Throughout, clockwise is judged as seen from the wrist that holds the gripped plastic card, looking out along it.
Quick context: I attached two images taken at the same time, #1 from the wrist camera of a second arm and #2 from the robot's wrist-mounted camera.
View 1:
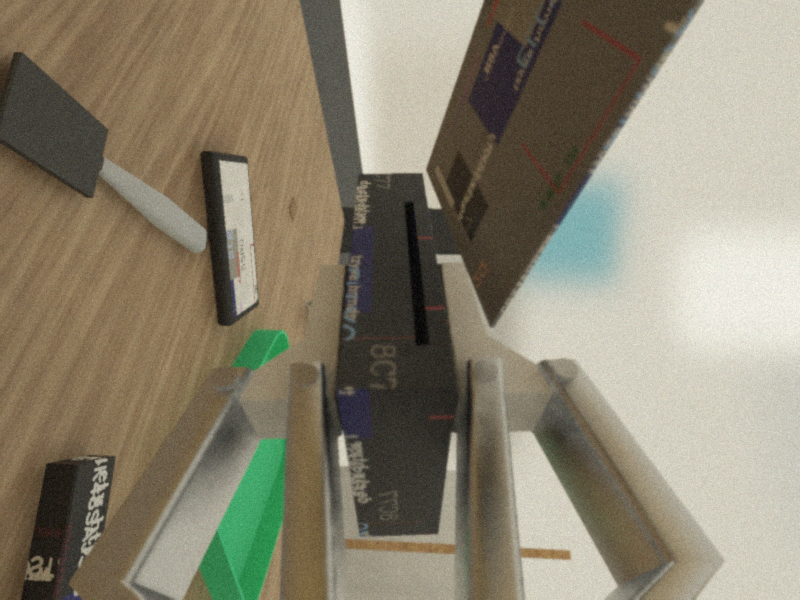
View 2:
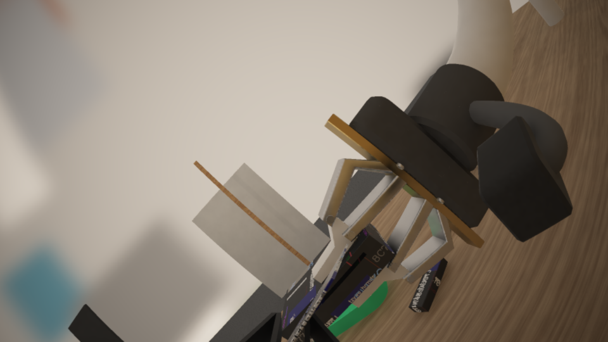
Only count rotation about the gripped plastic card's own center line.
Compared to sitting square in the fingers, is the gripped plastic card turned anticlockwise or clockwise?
Clockwise
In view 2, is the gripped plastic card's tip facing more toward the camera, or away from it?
Away
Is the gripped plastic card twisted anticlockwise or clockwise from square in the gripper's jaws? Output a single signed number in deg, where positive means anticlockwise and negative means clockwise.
-29.5
